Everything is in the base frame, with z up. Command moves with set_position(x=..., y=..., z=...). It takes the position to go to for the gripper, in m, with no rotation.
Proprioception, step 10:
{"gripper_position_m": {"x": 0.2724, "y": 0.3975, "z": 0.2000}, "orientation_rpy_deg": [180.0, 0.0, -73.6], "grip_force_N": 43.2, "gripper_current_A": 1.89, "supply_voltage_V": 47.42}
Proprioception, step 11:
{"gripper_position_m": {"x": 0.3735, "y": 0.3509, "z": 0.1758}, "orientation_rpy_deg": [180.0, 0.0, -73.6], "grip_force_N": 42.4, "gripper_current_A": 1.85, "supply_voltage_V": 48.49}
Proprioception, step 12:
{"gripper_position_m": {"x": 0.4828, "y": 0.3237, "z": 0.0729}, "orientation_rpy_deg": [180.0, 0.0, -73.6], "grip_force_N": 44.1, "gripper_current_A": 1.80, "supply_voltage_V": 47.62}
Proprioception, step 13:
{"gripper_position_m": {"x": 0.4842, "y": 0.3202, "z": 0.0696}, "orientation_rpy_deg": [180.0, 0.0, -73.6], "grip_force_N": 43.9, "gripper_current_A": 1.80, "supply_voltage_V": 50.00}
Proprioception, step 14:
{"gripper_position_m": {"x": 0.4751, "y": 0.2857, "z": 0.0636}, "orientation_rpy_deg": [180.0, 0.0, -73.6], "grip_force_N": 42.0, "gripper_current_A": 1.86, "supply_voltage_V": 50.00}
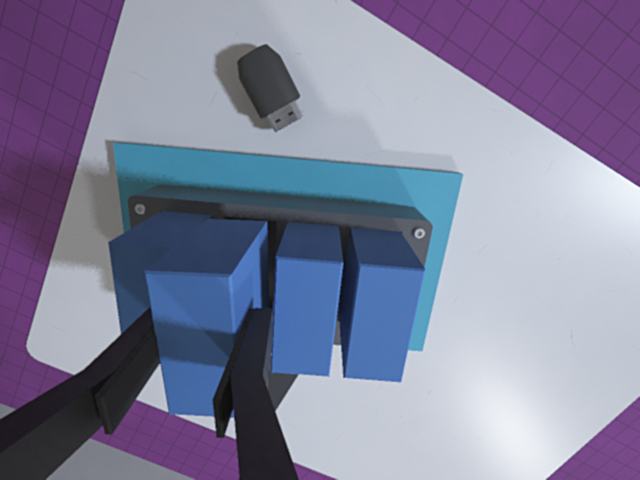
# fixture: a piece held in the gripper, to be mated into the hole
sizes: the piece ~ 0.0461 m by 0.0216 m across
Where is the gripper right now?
{"x": 0.4751, "y": 0.2857, "z": 0.0636}
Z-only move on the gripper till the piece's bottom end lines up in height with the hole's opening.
set_position(x=0.4751, y=0.2857, z=0.0469)
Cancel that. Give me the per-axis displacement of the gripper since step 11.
{"x": 0.1016, "y": -0.0652, "z": -0.1122}
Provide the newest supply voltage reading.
50.00 V
